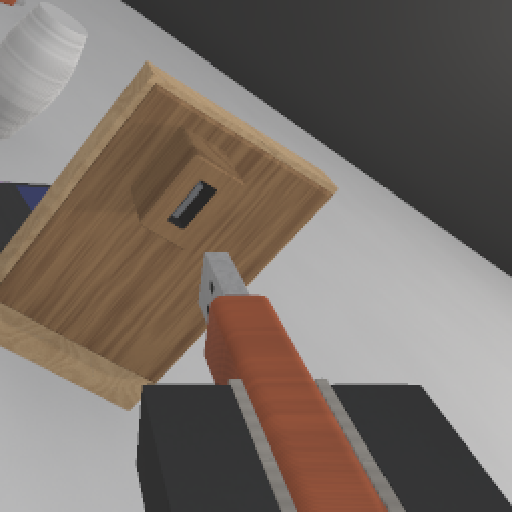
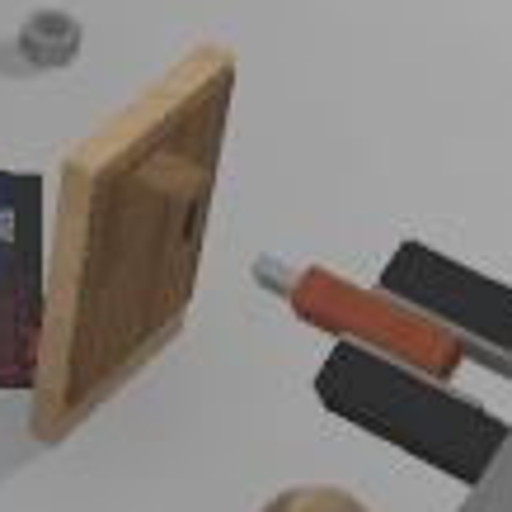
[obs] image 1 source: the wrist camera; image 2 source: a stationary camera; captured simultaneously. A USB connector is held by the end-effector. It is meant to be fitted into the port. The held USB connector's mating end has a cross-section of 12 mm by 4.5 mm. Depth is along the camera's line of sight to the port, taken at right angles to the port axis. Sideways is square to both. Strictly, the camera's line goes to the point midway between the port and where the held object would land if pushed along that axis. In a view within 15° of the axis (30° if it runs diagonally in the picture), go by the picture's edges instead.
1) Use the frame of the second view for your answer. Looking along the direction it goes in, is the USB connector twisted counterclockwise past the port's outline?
Yes.
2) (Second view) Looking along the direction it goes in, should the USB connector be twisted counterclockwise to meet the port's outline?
No.
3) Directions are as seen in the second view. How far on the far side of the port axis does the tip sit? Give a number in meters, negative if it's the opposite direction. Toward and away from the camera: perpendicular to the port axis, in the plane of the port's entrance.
0.0015
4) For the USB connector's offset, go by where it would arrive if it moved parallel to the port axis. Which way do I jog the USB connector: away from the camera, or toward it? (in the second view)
toward
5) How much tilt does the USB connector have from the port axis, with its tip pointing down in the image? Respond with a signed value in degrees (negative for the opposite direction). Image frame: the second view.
2
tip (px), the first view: (212, 277)
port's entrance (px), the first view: (191, 205)
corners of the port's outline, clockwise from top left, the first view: (200, 179), (217, 190), (183, 230), (165, 220)
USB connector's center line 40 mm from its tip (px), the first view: (316, 501)
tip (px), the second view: (259, 268)
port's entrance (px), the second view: (189, 222)
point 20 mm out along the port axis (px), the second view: (259, 260)
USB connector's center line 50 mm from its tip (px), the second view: (448, 363)
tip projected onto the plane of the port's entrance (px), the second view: (187, 229)
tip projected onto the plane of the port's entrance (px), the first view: (185, 212)
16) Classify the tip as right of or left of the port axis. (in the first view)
left
